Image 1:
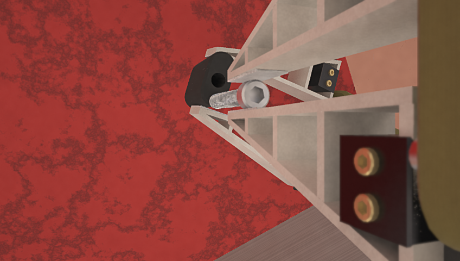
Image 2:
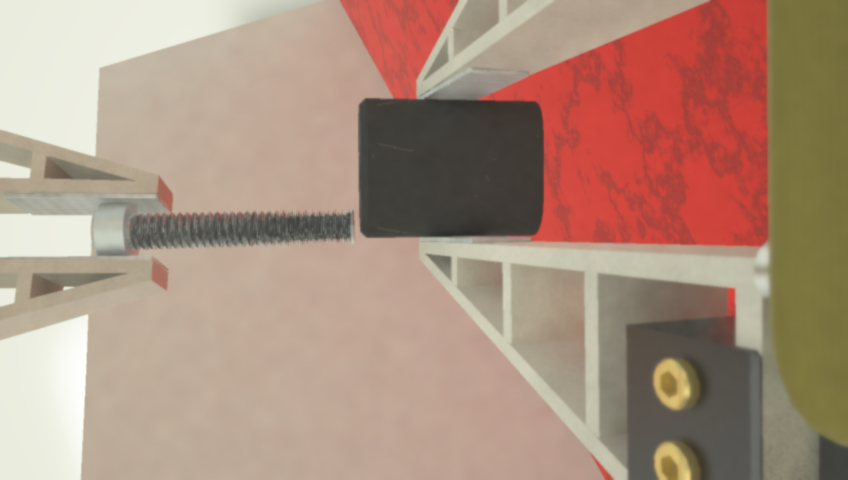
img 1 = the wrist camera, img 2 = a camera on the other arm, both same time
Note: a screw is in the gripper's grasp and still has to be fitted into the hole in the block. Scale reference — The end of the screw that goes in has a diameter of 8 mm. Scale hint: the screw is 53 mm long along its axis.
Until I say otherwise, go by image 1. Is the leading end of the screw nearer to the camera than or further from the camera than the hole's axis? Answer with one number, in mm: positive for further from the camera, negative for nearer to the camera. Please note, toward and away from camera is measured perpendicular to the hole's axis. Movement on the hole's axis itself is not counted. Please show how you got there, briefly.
Image 1: tip at [215, 101], hole at [218, 80]
Image 2: tip at [353, 226], hole at [359, 173]
Let g be the gap along the axis, d the offset away from image 1's camera, and s the offset downward in image 1
s ≈ 10.6 mm
In image 1 it looks -5.4 mm out along the axis: 0.34 g + 0.94 d - 0.08 s = -5.4
In image 2 it looks 1.4 mm out along the axis: 1.0 g - 0.03 d - 0.03 s = 1.4
Solving: g = 1.6 mm, d = -5.4 mm
=> -5.4
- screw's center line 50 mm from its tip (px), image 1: [254, 95]
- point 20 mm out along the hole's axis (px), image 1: [231, 75]
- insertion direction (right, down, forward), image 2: [0.99, -0.01, 0.14]
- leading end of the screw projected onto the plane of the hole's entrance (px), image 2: [360, 226]
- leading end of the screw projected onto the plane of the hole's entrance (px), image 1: [215, 101]
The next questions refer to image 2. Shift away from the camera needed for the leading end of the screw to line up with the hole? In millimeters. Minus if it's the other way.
+1.9
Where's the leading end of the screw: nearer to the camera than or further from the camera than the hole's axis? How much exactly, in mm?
nearer, 1.9 mm
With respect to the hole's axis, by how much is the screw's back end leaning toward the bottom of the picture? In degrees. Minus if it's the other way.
+1
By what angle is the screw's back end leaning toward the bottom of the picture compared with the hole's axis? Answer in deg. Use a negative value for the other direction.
+1
